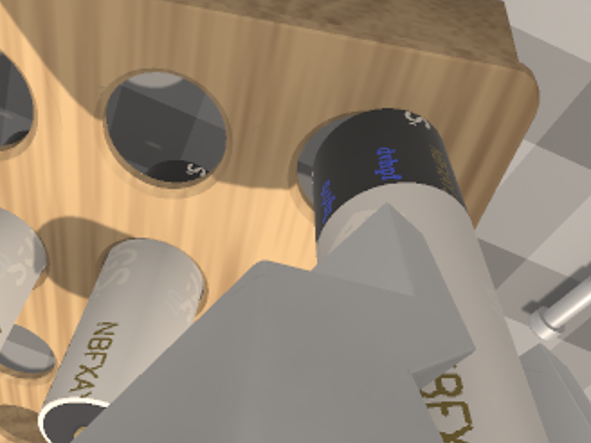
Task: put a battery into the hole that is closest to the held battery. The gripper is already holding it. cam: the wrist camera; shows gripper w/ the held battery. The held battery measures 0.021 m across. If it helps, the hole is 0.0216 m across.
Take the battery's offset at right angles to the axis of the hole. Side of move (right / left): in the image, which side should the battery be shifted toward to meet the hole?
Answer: Left
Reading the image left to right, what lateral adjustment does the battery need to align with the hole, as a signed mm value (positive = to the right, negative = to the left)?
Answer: -3 mm
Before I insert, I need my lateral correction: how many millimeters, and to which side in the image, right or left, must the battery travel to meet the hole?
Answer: 3 mm, left
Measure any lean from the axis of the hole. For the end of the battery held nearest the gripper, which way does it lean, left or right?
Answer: right
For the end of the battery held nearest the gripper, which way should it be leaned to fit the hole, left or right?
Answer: left
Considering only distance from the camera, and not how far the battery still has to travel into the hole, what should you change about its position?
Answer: Move it farther from the camera
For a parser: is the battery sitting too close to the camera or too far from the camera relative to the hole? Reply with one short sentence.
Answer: It is too close to the camera.
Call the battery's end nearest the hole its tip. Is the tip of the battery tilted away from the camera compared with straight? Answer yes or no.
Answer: yes
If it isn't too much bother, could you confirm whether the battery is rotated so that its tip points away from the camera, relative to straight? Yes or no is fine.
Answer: Yes
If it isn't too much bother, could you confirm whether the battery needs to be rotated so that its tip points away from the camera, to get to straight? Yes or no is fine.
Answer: No
